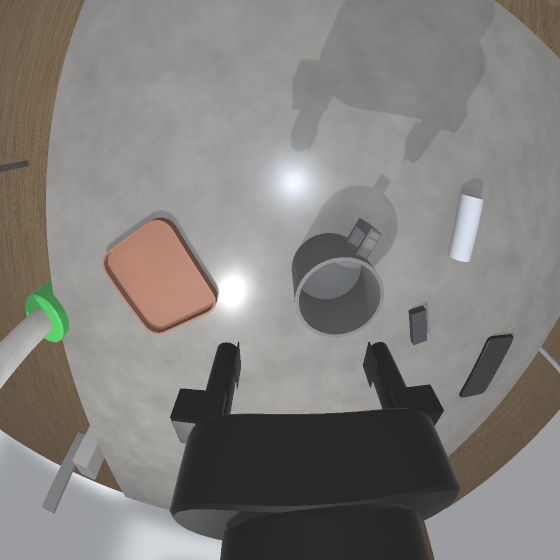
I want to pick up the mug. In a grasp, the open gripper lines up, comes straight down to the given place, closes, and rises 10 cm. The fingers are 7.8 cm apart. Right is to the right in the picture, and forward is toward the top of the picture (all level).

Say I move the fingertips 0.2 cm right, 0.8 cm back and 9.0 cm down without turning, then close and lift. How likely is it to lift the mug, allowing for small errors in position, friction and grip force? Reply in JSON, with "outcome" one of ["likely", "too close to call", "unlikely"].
{"outcome": "too close to call"}

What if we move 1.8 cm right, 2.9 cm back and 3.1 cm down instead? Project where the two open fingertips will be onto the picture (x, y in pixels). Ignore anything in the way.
[271, 357] and [370, 355]

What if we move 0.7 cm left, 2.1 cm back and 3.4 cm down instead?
[238, 346] and [341, 346]

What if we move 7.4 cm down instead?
[250, 296] and [343, 297]

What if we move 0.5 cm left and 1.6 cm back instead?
[234, 373] and [353, 373]
